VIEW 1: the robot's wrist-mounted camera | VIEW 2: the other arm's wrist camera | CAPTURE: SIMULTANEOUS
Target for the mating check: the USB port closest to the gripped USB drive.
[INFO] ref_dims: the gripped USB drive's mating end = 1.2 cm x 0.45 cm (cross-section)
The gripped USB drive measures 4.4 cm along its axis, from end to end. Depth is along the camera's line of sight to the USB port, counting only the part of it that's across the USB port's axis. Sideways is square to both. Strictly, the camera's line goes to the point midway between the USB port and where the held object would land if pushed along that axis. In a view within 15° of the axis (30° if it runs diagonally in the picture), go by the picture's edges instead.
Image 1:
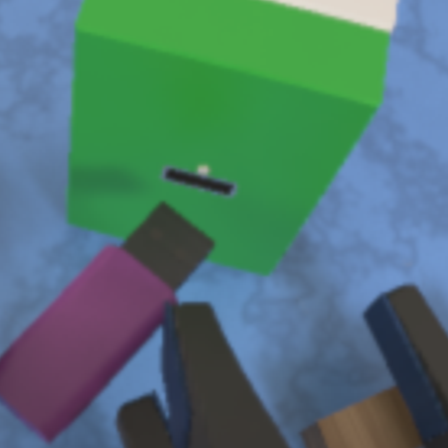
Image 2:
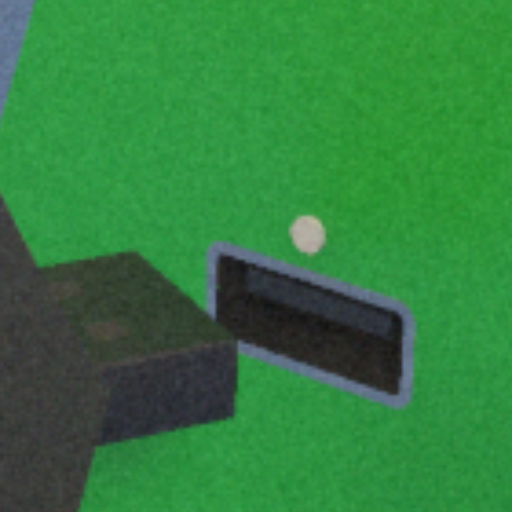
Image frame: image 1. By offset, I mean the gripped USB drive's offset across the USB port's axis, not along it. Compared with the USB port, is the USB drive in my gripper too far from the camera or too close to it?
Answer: It's too close to the camera.

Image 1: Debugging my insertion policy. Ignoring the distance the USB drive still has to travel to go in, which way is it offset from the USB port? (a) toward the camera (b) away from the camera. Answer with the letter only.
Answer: a

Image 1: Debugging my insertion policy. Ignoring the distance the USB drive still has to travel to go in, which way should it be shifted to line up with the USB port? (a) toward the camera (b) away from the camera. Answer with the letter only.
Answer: b

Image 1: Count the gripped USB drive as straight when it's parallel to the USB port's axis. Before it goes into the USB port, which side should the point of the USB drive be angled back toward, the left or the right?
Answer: It should be angled back toward the left.

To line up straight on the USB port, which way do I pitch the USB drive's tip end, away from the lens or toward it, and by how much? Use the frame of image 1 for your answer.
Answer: Toward the lens, 2°

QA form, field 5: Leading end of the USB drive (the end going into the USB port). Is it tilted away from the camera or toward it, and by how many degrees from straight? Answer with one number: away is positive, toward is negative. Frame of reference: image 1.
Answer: 2°
